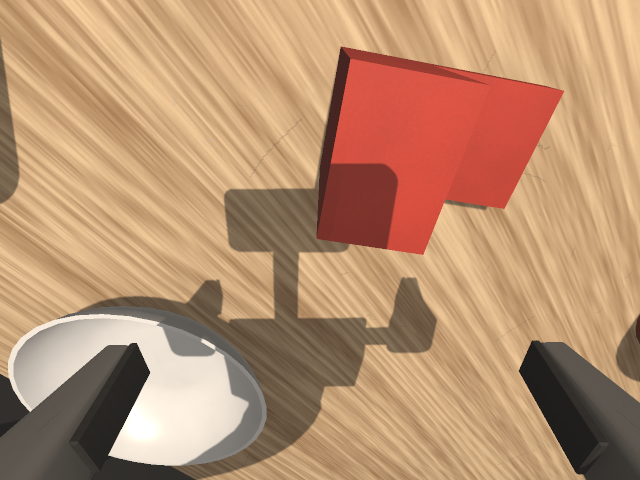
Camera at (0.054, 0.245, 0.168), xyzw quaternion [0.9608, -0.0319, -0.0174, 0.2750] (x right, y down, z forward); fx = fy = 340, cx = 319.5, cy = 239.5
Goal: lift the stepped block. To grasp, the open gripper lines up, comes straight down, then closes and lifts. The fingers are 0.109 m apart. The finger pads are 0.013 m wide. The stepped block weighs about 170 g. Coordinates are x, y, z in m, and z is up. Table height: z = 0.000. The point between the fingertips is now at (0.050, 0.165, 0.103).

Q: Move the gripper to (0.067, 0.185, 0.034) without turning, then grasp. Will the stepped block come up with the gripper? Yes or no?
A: Yes

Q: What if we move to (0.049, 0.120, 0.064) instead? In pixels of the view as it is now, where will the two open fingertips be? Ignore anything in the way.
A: (213, 353) and (453, 351)

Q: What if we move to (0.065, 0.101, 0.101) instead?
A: (238, 458) and (518, 459)

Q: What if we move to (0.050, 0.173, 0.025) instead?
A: (213, 210) and (445, 206)

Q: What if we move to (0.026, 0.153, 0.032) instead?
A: (171, 256) and (394, 252)

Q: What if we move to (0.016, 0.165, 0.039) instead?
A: (136, 244) and (375, 241)

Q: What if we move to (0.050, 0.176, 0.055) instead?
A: (190, 239) and (469, 235)

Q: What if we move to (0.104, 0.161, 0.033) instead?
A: (329, 235) and (568, 231)
